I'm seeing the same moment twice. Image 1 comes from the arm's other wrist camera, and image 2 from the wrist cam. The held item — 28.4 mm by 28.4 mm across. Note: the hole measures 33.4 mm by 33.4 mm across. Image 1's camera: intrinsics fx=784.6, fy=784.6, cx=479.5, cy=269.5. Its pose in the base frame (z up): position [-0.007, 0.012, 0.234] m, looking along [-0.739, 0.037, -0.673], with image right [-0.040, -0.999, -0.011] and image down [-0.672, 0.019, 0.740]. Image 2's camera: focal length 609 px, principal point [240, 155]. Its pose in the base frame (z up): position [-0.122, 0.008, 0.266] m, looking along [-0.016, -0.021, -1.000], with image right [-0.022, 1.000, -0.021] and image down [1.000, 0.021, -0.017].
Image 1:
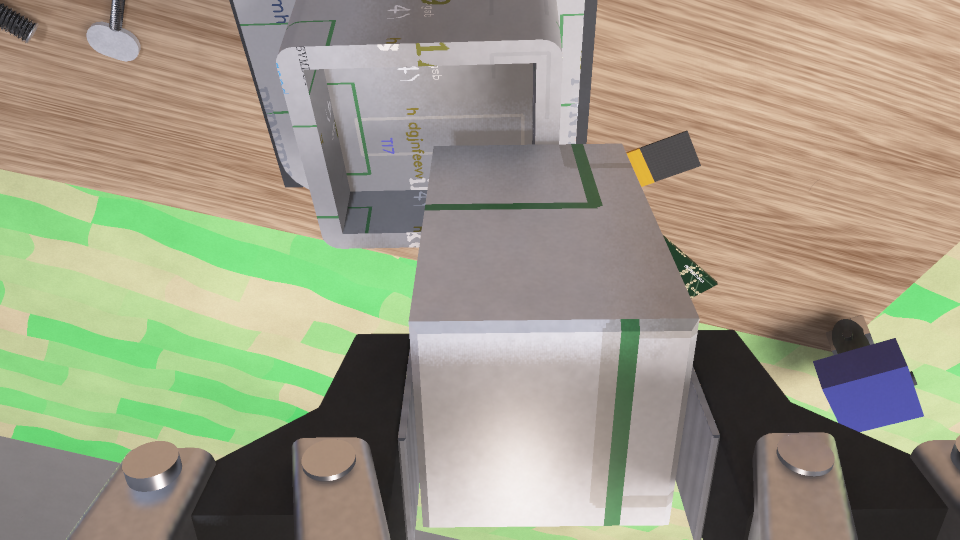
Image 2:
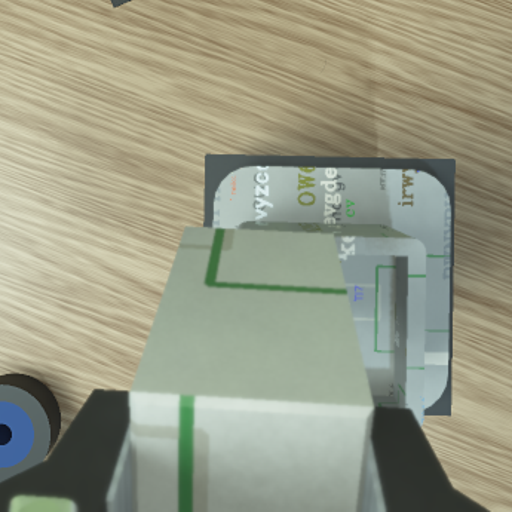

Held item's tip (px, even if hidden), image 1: [526, 226]
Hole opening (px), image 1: [429, 157]
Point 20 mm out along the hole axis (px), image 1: [421, 248]
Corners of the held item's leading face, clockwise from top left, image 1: [440, 149], [614, 147], [603, 296], [446, 298]
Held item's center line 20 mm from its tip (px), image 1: [533, 290]
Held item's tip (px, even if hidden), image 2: [256, 293]
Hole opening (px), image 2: [327, 333]
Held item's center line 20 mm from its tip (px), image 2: [253, 354]
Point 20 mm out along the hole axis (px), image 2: [340, 364]
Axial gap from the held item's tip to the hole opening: 6.5 mm
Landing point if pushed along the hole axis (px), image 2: [255, 287]
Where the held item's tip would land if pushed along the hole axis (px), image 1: [524, 198]
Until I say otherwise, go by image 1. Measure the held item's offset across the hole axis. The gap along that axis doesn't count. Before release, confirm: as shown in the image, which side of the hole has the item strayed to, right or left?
Right
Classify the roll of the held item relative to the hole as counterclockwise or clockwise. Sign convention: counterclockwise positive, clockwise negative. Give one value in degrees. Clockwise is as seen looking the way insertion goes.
-1
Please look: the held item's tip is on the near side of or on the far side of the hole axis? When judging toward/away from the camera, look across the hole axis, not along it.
Far side
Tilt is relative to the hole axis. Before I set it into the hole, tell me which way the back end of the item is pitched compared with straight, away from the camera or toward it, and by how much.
Toward the camera by 18°
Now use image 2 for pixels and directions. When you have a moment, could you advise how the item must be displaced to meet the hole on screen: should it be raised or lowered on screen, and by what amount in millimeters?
Lowered, 9.7 mm
